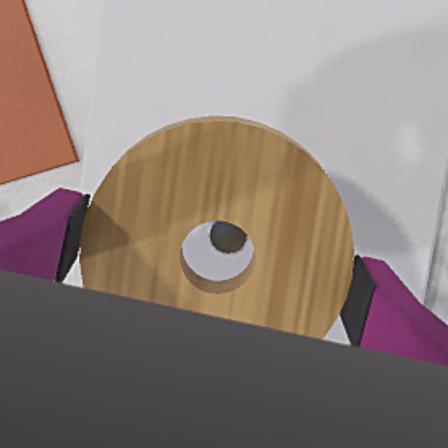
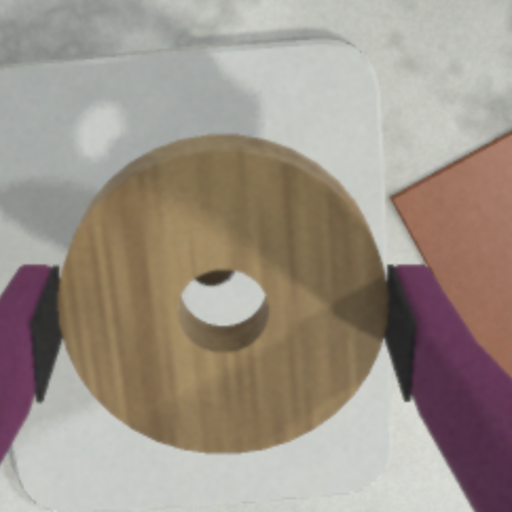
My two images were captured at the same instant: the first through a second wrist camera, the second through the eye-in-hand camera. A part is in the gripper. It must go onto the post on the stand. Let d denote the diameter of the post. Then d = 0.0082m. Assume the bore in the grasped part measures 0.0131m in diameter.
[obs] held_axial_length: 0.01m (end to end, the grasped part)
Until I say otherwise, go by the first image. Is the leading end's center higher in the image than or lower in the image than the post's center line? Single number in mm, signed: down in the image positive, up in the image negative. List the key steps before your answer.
Leading end at (218, 245), post at (228, 235)
Gap along the axis ≈ 9.8 mm
Pushed straight on, it lands at (218, 234)
Its miss has a component of 0.8 px up in the image
Scale that way ≈ 5.1 px/mm
Offset = 0.8 / 5.1 = 0.2 mm
Final answer: -0.2

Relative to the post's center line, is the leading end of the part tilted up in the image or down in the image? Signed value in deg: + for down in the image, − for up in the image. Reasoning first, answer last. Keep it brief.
Leading end at (218, 245)
10 mm back along its center line: (217, 258)
If it were straight, that would be at (217, 258)
The difference has a component of 0.1 px up in the image
At about 5.61 px/mm, that's 0.1 / 5.61 = 0.0 mm
Its rear end leans asin(0.0 / 10) = 0° that way
Final answer: 0
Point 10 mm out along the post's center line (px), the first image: (228, 246)
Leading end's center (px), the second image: (223, 286)
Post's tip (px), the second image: (211, 265)
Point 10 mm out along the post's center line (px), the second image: (210, 288)
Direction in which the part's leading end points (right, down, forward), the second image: [0.00, -0.35, 0.94]
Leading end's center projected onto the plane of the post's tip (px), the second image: (223, 263)
